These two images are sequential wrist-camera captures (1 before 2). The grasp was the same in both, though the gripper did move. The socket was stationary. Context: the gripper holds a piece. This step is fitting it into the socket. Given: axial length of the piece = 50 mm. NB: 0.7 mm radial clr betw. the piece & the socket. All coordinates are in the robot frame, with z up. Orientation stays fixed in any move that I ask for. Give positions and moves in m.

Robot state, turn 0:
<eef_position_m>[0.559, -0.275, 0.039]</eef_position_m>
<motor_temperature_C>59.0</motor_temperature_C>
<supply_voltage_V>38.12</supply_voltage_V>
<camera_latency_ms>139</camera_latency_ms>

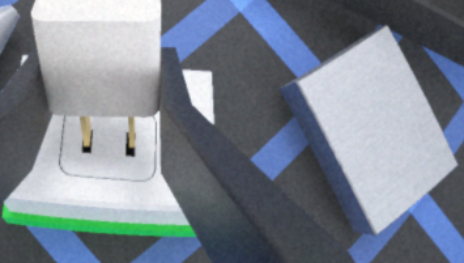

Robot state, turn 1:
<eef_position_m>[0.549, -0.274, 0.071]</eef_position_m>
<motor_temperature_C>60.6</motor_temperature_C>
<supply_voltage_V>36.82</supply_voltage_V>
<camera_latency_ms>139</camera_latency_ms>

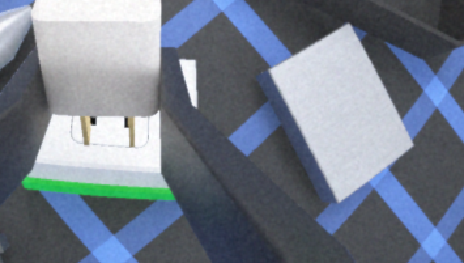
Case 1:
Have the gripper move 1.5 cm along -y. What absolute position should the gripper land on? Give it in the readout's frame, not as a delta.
[0.549, -0.289, 0.071]
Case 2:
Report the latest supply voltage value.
36.82 V
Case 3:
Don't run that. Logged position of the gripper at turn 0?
[0.559, -0.275, 0.039]
